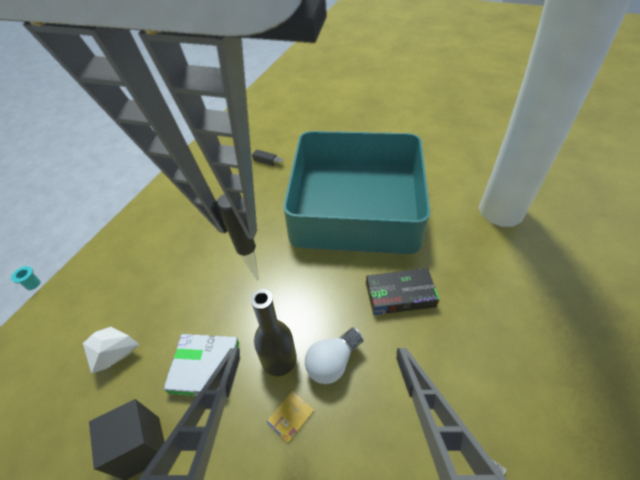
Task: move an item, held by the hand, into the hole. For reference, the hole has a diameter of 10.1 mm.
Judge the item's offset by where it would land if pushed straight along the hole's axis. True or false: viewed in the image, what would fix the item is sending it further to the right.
False
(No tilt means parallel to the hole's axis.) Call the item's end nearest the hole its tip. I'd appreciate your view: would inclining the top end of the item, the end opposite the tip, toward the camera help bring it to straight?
No
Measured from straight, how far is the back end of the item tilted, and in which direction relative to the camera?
2.6°, toward the camera
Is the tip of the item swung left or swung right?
It's swung right.
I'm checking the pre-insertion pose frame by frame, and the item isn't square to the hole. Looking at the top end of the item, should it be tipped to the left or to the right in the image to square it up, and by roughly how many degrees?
To the right, about 2.4°
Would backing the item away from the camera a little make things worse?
No
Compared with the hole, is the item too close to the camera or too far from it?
Too close
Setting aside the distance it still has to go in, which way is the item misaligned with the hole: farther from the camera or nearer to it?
Nearer
